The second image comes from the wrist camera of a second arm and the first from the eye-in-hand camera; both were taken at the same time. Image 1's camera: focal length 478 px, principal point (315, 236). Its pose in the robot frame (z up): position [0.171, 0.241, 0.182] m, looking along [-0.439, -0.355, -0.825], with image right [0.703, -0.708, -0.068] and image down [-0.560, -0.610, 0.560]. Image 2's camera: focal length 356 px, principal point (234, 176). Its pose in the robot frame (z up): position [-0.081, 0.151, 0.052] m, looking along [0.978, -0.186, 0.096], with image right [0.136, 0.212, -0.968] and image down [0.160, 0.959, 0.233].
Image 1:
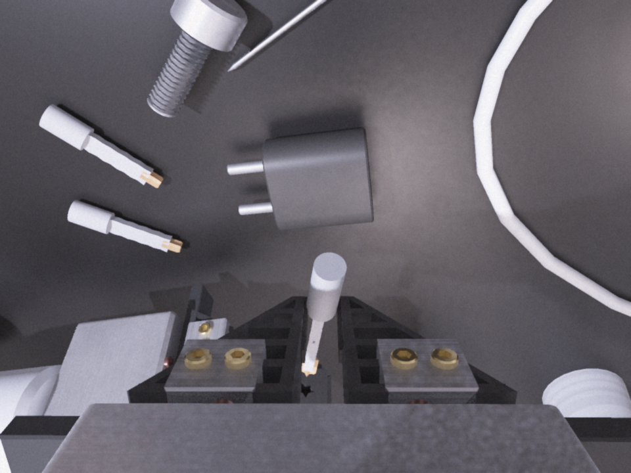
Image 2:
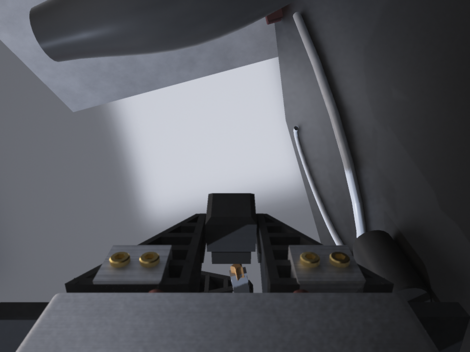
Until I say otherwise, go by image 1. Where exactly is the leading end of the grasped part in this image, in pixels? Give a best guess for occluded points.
(307, 370)

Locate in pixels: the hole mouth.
(305, 389)

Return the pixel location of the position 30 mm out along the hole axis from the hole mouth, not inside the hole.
(302, 346)

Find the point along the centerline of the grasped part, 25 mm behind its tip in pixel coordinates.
(317, 324)

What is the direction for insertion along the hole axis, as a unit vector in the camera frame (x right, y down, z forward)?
[0.02, 0.66, 0.75]

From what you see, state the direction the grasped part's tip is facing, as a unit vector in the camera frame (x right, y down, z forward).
[-0.13, 0.74, 0.66]

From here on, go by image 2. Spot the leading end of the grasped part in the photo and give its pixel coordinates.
(236, 264)

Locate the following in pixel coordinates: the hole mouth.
(231, 250)

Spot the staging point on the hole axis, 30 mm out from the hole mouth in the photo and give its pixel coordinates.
(231, 296)

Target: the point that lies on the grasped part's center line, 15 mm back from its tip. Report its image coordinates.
(240, 283)

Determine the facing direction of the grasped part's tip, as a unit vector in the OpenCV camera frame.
[-0.11, -0.73, -0.68]

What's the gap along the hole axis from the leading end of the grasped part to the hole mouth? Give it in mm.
10 mm

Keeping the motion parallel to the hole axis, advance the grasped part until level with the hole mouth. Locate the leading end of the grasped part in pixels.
(236, 248)

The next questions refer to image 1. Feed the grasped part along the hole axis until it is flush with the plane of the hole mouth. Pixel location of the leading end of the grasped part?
(308, 383)

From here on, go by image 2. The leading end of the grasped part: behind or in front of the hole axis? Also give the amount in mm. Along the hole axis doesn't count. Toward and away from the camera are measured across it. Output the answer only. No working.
1 mm behind

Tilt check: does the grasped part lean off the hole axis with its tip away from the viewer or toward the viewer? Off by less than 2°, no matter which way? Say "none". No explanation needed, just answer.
toward

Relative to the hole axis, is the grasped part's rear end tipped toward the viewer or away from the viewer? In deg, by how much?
8.6° away

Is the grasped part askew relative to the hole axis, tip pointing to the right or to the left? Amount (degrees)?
6.5° left

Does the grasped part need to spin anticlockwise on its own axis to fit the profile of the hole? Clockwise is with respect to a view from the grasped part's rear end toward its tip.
yes
